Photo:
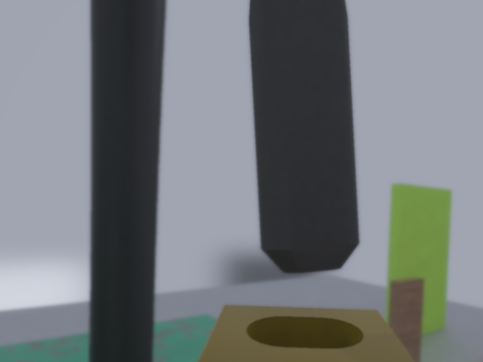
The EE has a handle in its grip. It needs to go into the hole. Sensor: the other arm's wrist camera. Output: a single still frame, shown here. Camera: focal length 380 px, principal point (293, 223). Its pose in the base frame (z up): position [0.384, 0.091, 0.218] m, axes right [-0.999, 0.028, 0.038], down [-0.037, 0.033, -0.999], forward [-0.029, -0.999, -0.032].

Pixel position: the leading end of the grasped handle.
(312, 269)
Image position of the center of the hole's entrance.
(304, 330)
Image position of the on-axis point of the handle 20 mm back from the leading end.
(305, 149)
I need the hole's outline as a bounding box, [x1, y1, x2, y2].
[246, 316, 363, 348]
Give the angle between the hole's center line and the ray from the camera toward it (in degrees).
68
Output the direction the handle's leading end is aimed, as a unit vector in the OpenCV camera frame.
[0.05, 1.00, 0.01]
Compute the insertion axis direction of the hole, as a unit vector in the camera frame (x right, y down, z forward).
[-0.04, 0.99, 0.12]
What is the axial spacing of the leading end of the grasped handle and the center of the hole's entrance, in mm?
10.0
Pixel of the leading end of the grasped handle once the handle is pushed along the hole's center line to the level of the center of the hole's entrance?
(309, 327)
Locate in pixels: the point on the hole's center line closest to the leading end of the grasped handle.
(307, 271)
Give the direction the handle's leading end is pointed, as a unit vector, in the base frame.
[-0.09, 0.03, -1.00]
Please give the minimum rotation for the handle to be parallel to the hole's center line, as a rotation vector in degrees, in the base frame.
[-6, -5, 0]
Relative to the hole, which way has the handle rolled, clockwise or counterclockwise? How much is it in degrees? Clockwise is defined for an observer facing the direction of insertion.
16° counterclockwise
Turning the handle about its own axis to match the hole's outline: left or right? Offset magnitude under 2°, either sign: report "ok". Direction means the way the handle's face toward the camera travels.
Left
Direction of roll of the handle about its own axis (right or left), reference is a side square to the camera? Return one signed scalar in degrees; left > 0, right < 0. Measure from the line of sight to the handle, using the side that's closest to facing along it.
-19
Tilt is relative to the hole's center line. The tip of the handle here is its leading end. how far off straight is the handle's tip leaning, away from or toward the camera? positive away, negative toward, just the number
-6°
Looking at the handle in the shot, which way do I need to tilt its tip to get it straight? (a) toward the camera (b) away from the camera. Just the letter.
b
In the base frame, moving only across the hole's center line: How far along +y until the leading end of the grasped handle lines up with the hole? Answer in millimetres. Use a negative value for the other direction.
1.5
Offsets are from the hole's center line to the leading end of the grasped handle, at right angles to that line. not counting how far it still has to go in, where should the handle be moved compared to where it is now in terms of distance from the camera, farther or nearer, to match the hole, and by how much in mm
nearer, 1.6 mm
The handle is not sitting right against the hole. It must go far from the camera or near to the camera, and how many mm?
Near to the camera, by 1.6 mm.
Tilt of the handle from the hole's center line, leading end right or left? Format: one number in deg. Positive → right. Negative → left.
6
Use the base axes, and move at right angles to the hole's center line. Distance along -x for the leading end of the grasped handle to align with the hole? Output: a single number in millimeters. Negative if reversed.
-0.8
